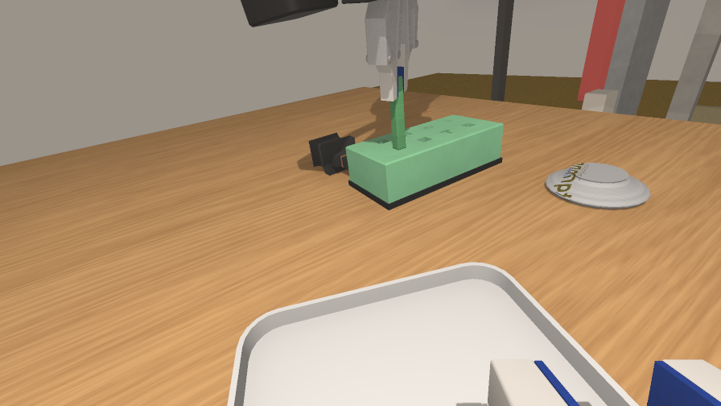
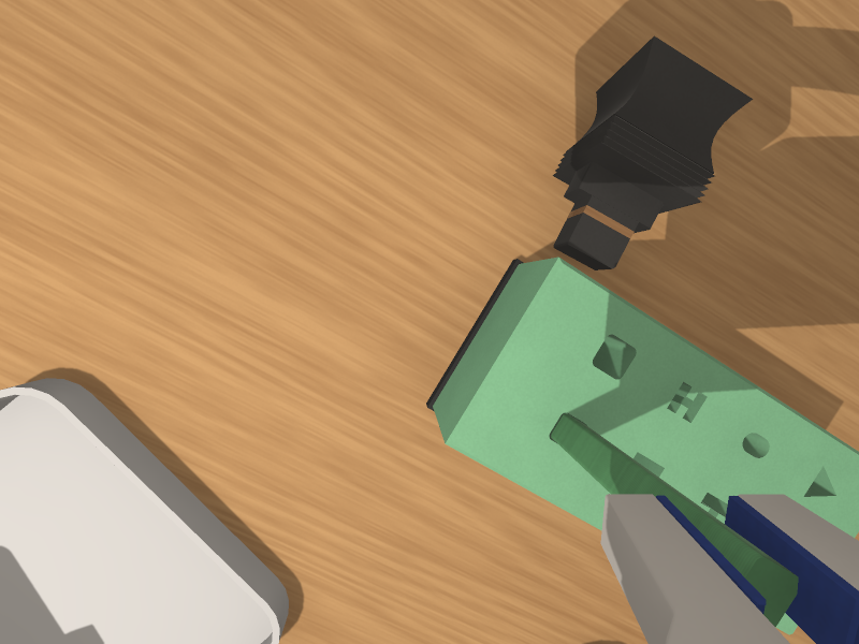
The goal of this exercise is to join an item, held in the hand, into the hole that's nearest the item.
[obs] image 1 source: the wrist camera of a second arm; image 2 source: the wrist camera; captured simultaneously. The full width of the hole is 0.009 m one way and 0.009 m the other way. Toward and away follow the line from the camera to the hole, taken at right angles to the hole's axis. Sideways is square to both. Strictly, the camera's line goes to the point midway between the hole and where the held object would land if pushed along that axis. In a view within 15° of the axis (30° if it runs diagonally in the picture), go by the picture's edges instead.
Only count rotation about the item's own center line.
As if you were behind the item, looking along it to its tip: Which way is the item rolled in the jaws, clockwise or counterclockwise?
clockwise
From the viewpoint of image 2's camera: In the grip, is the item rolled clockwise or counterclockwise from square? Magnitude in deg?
clockwise, 31.4 deg
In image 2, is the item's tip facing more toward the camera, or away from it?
away
